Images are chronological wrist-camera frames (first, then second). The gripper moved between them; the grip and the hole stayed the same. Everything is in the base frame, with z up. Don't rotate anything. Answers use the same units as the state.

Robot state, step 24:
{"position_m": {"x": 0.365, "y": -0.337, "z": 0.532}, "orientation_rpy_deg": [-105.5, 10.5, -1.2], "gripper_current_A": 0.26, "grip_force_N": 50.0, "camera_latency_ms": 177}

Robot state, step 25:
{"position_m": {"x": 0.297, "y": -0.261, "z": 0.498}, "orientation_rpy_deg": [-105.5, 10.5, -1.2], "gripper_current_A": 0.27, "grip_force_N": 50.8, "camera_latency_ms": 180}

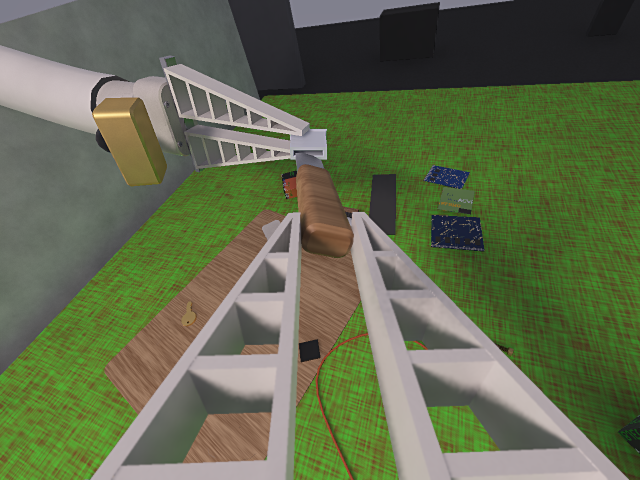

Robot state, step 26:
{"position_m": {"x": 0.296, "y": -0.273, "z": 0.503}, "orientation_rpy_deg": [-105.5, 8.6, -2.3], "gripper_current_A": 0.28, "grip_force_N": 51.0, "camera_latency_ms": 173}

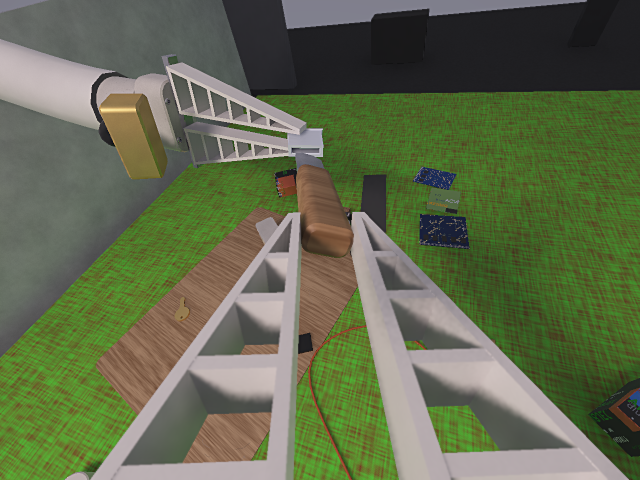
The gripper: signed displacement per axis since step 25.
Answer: {"x": -0.001, "y": -0.012, "z": 0.005}
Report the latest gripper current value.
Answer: 0.28 A
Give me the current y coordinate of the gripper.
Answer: -0.273 m
